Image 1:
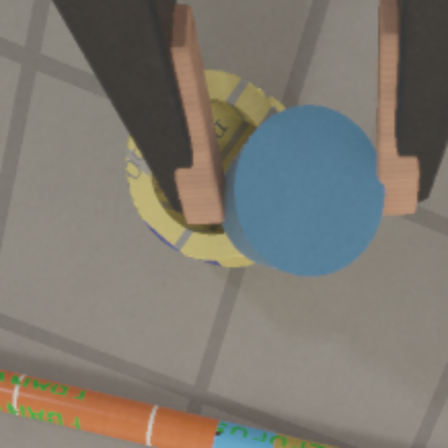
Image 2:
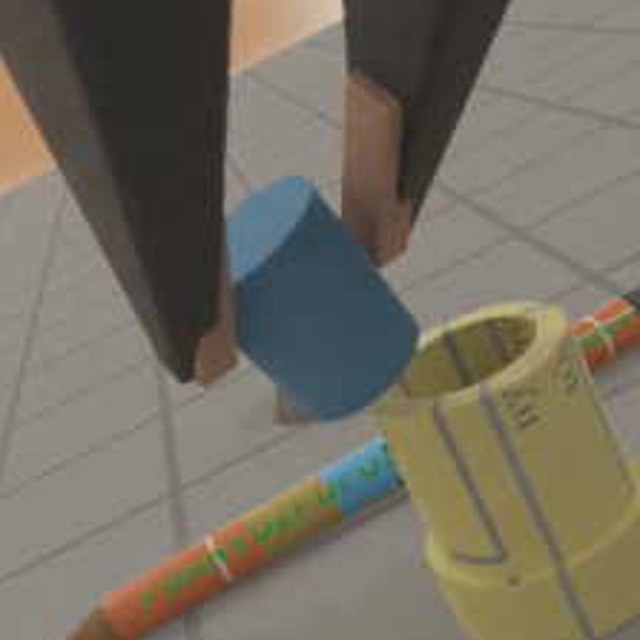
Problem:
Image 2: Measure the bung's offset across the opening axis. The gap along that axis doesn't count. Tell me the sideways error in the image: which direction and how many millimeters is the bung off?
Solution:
Left, 13.5 mm
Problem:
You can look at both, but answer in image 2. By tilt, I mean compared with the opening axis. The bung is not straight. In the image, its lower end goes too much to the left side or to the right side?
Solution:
right
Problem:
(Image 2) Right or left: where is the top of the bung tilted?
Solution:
left
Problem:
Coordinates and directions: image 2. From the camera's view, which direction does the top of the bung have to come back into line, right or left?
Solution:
Right
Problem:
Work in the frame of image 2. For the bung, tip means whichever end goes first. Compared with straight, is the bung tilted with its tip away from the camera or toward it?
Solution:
It's tilted with its tip away from the camera.
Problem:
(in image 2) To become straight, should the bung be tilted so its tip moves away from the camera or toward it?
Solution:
It should be tilted so its tip moves toward the camera.
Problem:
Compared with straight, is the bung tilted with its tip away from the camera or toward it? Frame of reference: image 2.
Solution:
It's tilted with its tip away from the camera.
